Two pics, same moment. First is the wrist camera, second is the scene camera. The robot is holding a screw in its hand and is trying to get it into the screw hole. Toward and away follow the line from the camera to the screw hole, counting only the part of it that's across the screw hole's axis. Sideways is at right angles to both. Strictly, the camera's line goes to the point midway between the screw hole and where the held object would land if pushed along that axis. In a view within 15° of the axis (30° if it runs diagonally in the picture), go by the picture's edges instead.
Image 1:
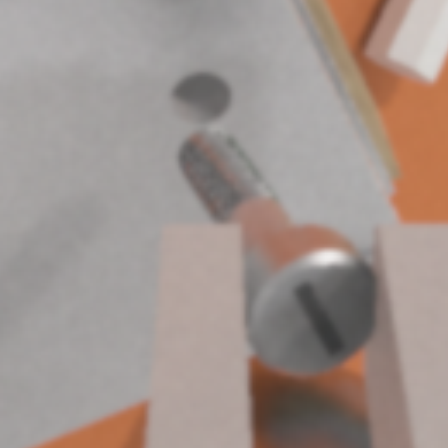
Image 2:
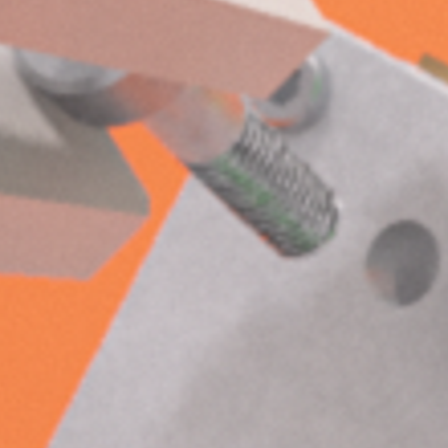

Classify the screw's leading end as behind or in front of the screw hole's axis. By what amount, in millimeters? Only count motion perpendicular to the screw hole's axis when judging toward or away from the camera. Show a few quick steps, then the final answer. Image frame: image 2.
Image 2: tip at (304, 223), screw hole at (402, 263)
Image 1: tip at (206, 153), screw hole at (200, 98)
Let g be the gap along the axis, d the offset away from image 2's camera, and s the offset downward in image 2
s ≈ 0.1 mm
In image 2 it looks 7.1 mm out along the axis: 0.57 g + 0.82 d = 7.1
In image 1 it looks 5.2 mm out along the axis: 0.56 g - 0.77 d + 0.29 s = 5.2
Solving: g = 10.8 mm, d = 1.1 mm
Answer: Behind, 1.1 mm
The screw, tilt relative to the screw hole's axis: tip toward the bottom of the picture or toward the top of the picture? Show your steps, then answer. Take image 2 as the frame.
Tip at (304, 223)
10 mm back along its center line: (235, 153)
If it were straight, that would be at (221, 186)
The difference has a component of 35.8 px toward the top of the picture
At about 15.28 px/mm, that's 35.8 / 15.28 = 2.3 mm
Its rear end leans asin(2.3 / 10) = 13° that way, so its tip points toward the bottom of the picture
Answer: Down
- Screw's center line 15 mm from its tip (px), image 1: (259, 231)
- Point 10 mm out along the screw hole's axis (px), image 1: (212, 156)
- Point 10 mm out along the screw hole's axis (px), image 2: (325, 230)
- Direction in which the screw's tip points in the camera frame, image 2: [0.35, 0.34, 0.87]
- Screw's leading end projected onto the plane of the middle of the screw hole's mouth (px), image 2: (388, 259)
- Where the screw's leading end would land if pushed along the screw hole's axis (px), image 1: (194, 90)
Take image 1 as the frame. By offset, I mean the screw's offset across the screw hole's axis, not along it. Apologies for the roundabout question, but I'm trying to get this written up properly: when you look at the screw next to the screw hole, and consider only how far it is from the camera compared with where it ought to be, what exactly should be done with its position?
Move it farther from the camera
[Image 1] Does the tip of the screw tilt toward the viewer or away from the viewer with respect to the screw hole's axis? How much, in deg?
Away, 6 degrees
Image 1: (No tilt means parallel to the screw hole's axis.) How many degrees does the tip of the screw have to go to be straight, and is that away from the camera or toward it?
6°, toward the camera
